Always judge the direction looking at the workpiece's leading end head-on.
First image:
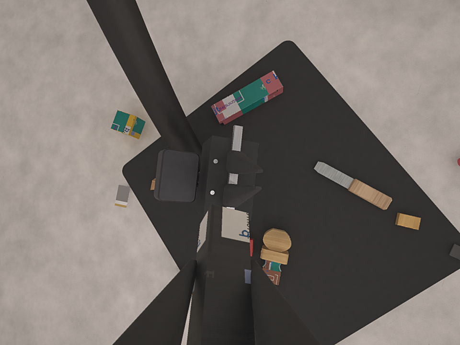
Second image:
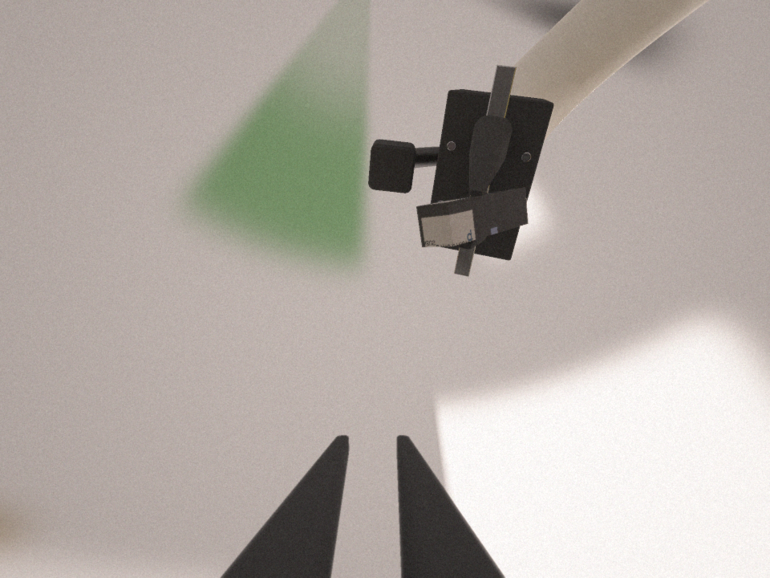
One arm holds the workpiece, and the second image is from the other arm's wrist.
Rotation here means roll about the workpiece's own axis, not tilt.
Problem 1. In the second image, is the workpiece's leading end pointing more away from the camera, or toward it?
Toward
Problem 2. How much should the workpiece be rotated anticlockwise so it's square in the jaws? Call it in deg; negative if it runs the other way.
-22
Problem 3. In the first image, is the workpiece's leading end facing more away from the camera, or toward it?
Away
